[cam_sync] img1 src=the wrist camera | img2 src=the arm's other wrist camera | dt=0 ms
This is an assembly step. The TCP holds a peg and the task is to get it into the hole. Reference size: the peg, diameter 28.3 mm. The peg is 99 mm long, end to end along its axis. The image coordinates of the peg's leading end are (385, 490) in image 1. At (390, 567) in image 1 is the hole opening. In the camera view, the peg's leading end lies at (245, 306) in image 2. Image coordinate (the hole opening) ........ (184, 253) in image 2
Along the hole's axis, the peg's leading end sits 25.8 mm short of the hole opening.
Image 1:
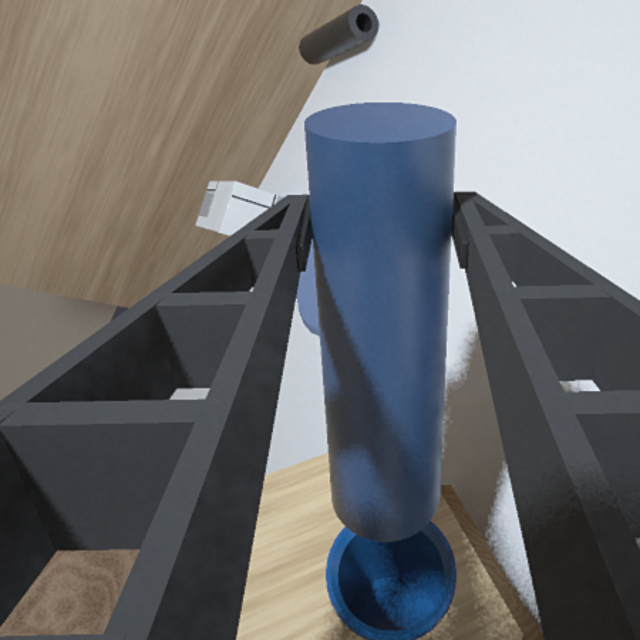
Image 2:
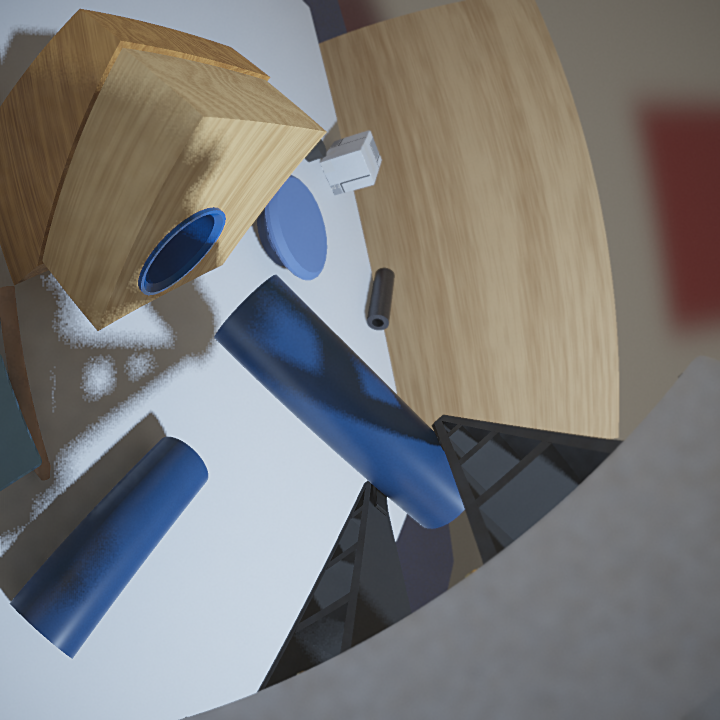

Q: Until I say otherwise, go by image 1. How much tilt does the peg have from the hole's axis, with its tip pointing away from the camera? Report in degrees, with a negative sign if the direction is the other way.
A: -2
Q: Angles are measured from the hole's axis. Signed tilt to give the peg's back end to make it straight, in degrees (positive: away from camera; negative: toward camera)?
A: -2°
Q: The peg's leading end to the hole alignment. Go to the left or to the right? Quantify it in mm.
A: Right, 1.1 mm
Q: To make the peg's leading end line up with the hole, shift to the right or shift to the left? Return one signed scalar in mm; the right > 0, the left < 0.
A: 1.1
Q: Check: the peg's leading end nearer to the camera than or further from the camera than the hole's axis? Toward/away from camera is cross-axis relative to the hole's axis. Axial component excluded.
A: Further
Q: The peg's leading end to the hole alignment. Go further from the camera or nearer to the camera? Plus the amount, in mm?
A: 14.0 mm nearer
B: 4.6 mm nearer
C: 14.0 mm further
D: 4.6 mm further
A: B
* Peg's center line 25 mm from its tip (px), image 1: (384, 417)
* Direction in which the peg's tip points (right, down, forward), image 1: [0.01, 0.91, 0.42]
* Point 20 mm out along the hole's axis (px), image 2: (226, 296)
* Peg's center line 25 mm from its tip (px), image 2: (300, 360)
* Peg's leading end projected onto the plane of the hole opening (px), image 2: (192, 251)
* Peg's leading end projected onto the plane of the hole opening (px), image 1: (386, 550)
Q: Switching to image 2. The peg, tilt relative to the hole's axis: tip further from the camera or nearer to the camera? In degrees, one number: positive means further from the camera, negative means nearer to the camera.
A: -2
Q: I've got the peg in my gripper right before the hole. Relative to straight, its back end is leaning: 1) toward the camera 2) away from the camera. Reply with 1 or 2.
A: 2
